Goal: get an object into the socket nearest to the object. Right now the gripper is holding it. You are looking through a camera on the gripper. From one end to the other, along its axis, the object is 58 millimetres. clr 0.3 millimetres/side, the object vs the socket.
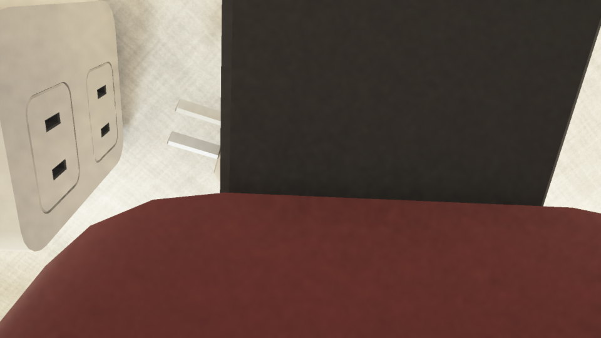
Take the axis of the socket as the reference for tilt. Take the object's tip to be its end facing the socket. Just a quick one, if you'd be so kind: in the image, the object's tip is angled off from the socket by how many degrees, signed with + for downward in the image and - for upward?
-14°
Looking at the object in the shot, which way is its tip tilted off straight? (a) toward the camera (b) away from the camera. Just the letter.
a
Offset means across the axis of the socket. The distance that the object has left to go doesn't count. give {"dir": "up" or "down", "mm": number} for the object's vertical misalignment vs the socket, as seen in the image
{"dir": "down", "mm": 2.1}
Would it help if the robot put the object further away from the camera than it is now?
Yes
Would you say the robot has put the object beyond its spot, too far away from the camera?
No
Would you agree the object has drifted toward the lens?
Yes
